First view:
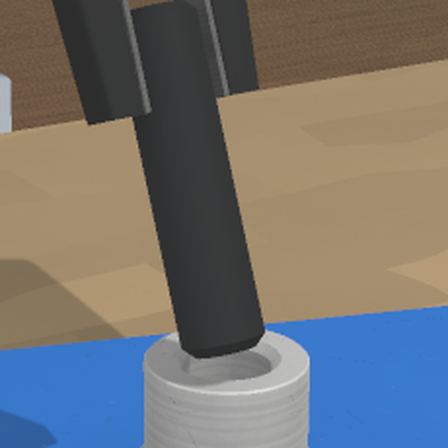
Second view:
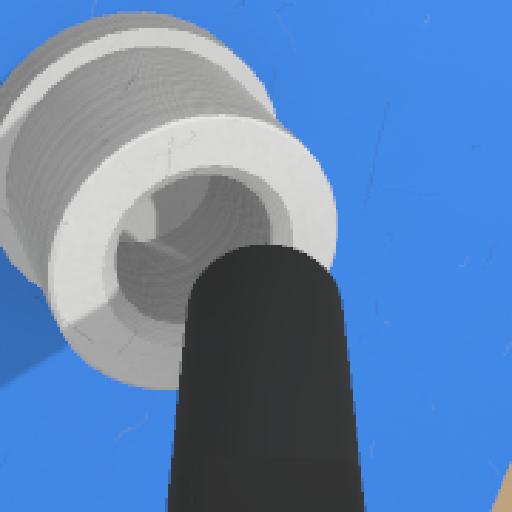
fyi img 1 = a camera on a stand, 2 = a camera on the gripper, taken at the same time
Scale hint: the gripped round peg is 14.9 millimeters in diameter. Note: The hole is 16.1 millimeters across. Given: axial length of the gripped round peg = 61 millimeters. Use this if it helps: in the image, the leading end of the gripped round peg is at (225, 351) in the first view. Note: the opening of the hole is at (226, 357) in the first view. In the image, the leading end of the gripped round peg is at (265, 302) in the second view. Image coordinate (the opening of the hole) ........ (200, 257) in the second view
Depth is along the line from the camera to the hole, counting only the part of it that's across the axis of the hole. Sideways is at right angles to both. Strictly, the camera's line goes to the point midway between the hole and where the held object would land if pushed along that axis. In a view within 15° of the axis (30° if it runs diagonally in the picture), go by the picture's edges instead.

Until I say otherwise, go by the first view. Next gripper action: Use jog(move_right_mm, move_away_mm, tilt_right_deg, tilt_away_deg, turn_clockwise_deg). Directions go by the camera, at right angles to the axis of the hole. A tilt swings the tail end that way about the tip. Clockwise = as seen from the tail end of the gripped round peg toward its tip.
jog(0.1, 6.4, 12, -17, 0)
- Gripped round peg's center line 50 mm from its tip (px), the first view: (165, 68)
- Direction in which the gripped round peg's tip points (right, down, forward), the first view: [0.21, 0.98, 0.03]
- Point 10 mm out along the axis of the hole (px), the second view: (236, 307)
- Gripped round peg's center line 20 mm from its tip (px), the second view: (265, 430)
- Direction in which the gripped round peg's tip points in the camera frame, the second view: [-0.06, -0.33, 0.94]
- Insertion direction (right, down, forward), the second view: [-0.41, -0.30, 0.86]
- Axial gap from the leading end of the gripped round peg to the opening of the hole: 4.0 mm
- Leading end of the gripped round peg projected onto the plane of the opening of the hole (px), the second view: (250, 283)
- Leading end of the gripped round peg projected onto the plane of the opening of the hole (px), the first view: (225, 372)
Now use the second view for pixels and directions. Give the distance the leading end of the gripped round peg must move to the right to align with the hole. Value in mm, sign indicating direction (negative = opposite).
-2.4
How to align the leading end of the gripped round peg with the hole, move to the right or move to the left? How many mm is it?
Left, 2.4 mm
